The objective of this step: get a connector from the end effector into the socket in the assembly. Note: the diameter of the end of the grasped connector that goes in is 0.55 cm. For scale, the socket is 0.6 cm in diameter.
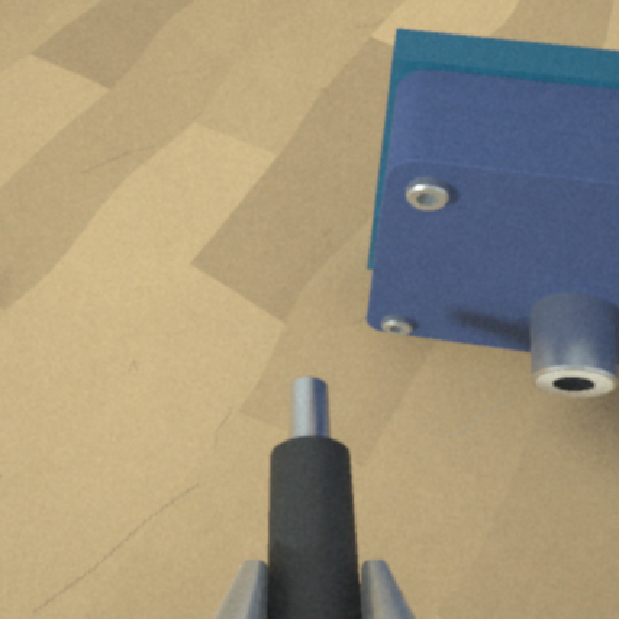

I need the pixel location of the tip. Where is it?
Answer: (308, 383)

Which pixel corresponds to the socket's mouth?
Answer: (573, 384)

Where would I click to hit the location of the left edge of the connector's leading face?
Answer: (294, 385)

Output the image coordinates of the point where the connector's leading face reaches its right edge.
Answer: (322, 382)

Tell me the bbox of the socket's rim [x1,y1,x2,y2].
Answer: [552, 376, 595, 391]

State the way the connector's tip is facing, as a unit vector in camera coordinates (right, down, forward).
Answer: [-0.03, -0.69, 0.72]

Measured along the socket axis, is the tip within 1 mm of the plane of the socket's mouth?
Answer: No

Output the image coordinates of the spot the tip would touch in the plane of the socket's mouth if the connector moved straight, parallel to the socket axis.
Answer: (317, 327)

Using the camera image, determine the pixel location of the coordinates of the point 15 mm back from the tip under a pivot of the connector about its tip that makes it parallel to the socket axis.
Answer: (289, 497)

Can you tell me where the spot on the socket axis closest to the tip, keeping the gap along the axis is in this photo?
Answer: (575, 441)

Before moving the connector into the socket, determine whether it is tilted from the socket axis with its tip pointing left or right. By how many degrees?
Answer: 12° left

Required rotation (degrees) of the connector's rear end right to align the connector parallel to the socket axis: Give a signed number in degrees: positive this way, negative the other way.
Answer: -12

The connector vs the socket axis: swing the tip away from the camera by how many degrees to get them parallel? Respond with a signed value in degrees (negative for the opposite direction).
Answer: -14

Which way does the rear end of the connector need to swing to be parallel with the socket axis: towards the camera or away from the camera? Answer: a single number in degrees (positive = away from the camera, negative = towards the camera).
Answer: +14

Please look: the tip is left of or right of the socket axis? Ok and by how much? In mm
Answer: 36.8 mm left

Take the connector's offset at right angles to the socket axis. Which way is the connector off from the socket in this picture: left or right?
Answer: left

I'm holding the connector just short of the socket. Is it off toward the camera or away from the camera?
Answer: It's off toward the camera.

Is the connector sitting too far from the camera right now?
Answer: No

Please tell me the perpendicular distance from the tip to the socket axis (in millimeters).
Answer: 38.9
